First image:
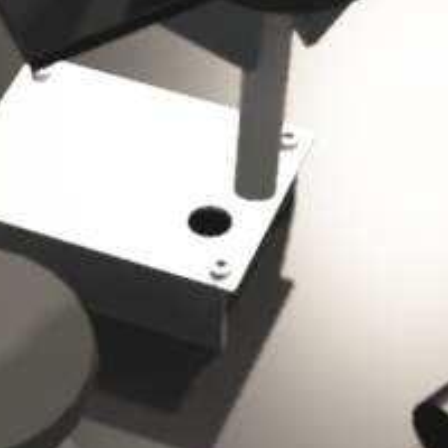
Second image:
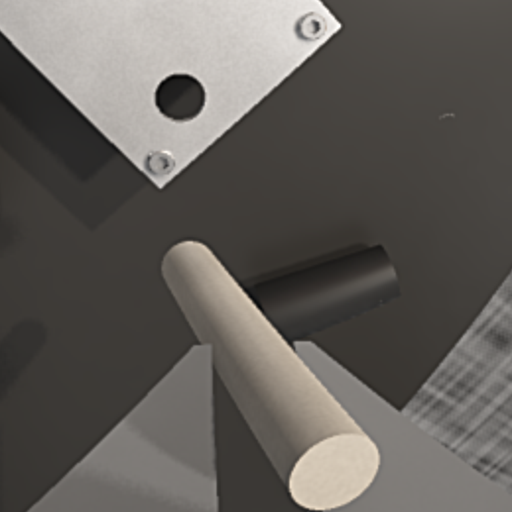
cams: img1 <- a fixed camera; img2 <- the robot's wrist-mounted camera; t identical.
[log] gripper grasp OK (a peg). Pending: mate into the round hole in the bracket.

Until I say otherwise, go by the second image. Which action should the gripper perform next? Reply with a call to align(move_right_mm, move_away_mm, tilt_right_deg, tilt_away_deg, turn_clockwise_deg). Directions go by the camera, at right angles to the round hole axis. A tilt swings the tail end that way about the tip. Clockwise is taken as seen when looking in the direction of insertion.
align(6.2, -25.8, -10, 8, 0)
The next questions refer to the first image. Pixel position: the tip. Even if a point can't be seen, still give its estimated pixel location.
[254, 190]
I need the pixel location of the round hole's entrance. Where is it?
[209, 221]
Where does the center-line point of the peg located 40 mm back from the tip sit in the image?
[267, 47]
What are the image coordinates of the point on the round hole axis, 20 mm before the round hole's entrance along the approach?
[210, 168]
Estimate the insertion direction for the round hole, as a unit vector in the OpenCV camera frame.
[0.02, 0.66, 0.75]
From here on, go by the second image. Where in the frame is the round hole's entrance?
[180, 98]
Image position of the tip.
[188, 266]
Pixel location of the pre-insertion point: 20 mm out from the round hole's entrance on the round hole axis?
[187, 123]
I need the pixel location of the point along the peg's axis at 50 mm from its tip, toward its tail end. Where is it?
[263, 375]
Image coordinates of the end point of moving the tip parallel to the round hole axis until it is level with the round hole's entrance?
[175, 195]
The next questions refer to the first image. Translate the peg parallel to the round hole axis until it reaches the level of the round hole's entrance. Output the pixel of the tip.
[250, 290]
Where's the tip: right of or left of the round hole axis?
right
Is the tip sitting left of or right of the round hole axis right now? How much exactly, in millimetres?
right, 11.1 mm
